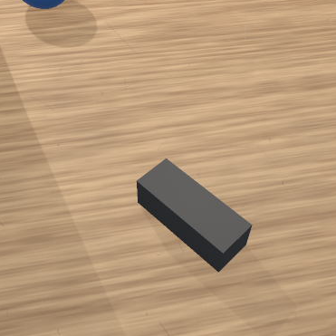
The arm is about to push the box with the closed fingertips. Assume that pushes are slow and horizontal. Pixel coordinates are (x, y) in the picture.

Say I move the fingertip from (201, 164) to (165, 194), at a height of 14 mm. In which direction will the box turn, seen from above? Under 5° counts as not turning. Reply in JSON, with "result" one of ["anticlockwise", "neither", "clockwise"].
{"result": "anticlockwise"}
